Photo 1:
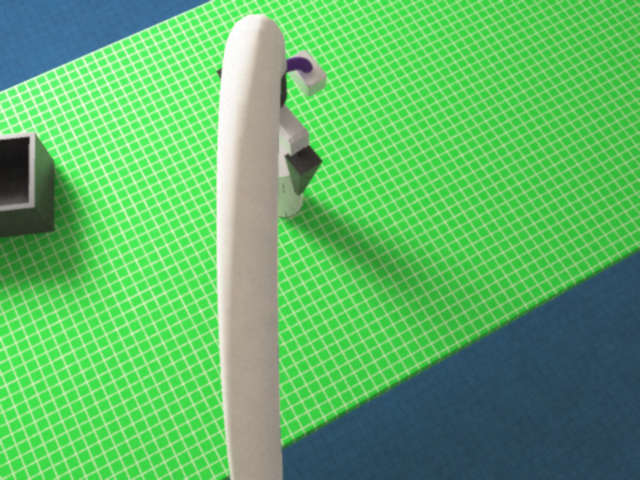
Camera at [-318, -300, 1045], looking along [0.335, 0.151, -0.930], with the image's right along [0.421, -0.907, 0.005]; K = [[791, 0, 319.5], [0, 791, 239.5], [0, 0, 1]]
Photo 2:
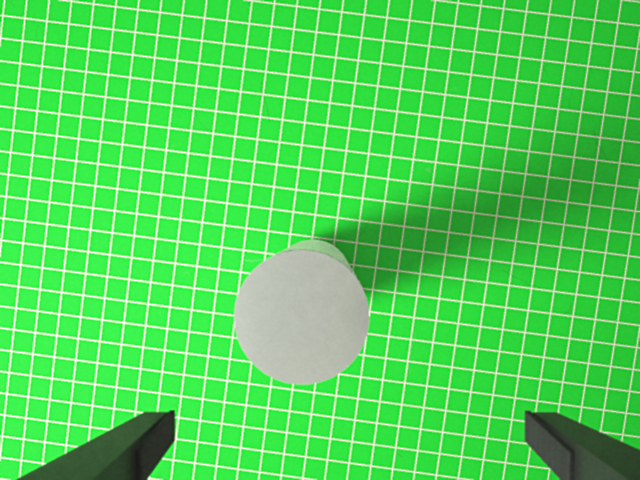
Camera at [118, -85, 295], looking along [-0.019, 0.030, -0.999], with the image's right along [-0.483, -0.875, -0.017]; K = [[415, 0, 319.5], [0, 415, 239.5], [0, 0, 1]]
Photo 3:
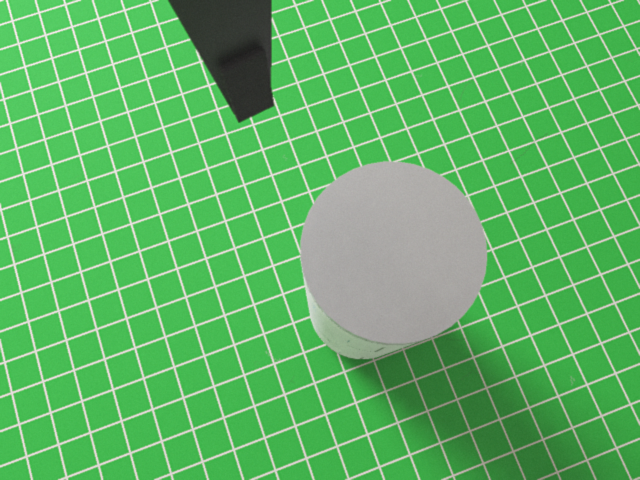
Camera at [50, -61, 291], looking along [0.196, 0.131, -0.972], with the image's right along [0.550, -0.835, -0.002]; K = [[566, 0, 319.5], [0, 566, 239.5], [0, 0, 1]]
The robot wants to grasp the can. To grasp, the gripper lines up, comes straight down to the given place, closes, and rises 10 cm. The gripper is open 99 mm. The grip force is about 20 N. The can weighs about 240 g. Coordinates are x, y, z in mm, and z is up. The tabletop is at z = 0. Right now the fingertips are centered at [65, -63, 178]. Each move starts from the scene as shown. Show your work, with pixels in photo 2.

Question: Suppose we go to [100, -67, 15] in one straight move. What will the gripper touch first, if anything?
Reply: Path of the gripper's tip: [348, 425] to [315, 262]
Height above the table: 178 mm to 15 mm
After 157 mm, the body of the gripper hits the can at [360, 285].
Answer: The can

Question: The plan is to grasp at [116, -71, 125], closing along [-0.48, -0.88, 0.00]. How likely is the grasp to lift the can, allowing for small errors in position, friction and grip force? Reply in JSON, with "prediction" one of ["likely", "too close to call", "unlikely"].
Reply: Open fingertips: [178, 247] and [419, 246]
Their height above the table: 125 mm
Way in: clear.
The fingers overlap it by 9 mm from their tips.
They meet a corner or a slope.
That's too steep for friction to hold.
Answer: {"prediction": "unlikely"}

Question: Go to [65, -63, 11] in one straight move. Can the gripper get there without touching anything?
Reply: Path of the gripper's tip: [348, 425] to [336, 309]
Height above the table: 178 mm to 11 mm
After 154 mm, the body of the gripper hits the can at [251, 361].
Answer: No.

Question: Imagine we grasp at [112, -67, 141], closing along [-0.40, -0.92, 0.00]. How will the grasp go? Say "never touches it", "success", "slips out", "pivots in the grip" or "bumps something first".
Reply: Open fingertips: [161, 275] and [426, 251]
Their height above the table: 141 mm
Way in: clear.
Between the pads: nothing. They close 7 mm short of it.
Answer: never touches it

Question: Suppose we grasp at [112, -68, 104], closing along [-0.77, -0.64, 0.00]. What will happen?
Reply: Open fingertips: [200, 214] and [401, 293]
Their height above the table: 104 mm
Way in: clear.
The fingers overlap it by 30 mm from their tips.
They meet a corner or a slope.
That's too steep for friction to hold.
Answer: It slips out as the fingers close.

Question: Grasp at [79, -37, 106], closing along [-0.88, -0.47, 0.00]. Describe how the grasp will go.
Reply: Open fingertips: [187, 292] and [367, 409]
Their height above the table: 106 mm
Way in: clear.
The fingers overlap it by 28 mm from their tips.
They meet a corner or a slope.
That's too steep for friction to hold.
Answer: It slips out as the fingers close.
